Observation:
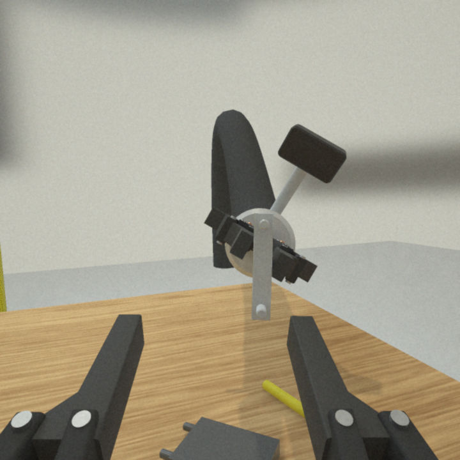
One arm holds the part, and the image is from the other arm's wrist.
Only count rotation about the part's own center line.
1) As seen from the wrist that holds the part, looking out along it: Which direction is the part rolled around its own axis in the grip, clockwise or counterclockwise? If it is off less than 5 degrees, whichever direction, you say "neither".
clockwise
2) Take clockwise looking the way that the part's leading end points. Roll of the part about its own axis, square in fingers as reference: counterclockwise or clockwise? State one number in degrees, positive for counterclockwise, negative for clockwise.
-28
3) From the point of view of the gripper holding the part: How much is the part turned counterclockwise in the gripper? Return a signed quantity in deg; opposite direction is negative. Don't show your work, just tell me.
-28
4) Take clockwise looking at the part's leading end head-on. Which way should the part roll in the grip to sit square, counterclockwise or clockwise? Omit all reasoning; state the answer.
clockwise
